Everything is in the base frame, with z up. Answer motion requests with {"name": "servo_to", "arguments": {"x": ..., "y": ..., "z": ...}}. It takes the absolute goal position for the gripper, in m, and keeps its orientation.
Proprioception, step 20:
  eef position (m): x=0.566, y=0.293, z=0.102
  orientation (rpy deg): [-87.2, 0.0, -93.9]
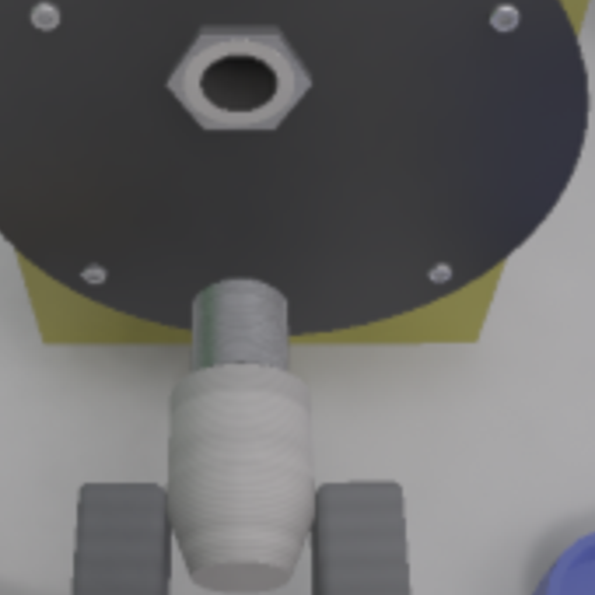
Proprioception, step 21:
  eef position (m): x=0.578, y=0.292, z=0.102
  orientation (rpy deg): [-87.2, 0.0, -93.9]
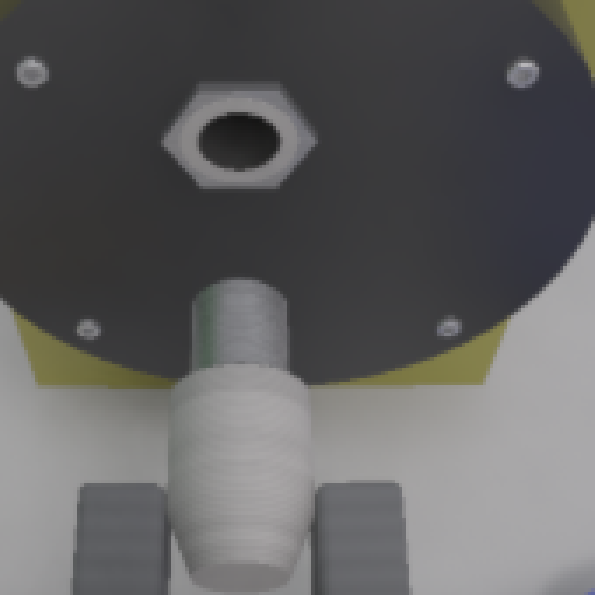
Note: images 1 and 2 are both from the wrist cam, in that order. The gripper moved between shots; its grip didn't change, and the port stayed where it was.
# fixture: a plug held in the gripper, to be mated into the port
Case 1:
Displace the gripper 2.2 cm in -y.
{"name": "servo_to", "arguments": {"x": 0.578, "y": 0.270, "z": 0.102}}
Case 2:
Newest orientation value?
[-87.2, 0.0, -93.9]
